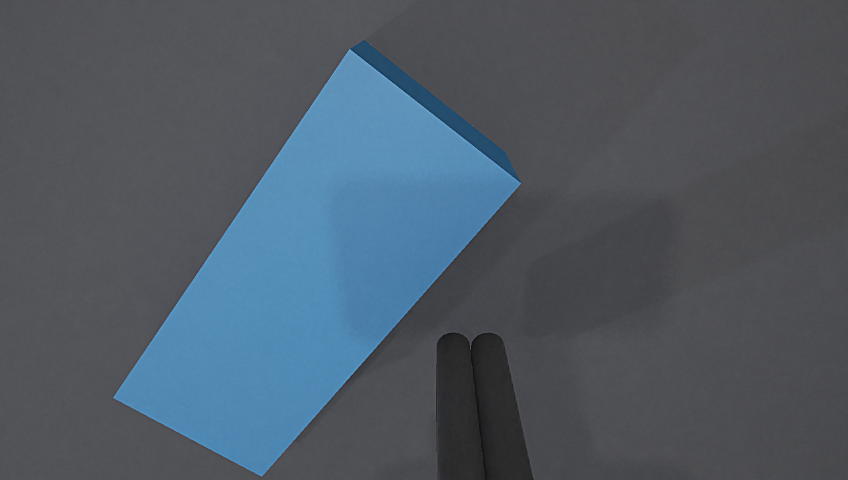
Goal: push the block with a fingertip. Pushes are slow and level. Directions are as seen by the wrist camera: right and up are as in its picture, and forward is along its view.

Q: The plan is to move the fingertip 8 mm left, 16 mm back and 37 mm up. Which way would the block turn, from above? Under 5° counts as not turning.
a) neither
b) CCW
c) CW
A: b

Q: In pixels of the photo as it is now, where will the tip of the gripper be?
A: [431, 183]

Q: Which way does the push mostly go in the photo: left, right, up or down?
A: up
